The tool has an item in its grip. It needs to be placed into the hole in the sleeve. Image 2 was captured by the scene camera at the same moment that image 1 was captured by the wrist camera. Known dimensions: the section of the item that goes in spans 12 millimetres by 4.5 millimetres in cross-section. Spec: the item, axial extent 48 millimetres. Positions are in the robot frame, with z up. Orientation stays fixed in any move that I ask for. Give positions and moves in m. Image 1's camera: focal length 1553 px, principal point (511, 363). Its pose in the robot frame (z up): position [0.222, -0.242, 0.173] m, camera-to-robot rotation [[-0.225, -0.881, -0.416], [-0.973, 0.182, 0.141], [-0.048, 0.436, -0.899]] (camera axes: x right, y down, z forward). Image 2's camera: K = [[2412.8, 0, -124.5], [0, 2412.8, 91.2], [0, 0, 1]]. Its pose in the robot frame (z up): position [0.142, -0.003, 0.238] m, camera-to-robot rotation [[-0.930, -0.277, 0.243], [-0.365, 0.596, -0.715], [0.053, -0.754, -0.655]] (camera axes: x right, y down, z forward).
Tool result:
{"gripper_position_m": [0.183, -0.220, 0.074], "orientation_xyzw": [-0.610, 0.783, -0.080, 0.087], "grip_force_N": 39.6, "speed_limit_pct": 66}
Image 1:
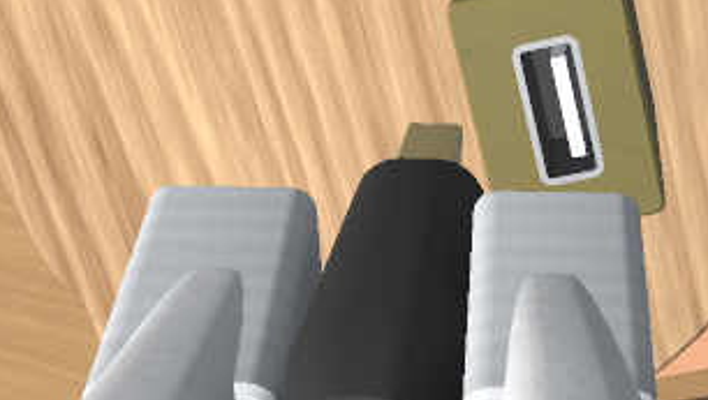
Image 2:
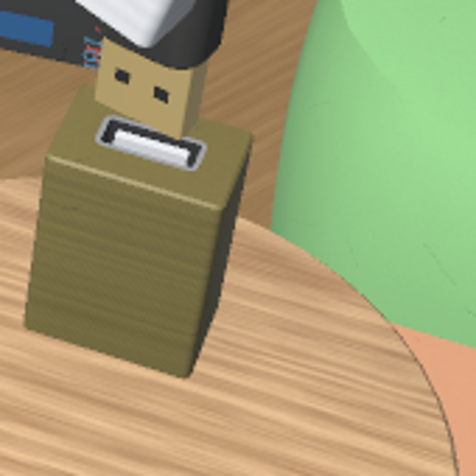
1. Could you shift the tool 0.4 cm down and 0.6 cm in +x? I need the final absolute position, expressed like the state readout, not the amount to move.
[0.189, -0.220, 0.070]

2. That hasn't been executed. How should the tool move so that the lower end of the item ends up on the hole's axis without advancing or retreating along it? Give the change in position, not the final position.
[0.001, -0.010, 0.000]
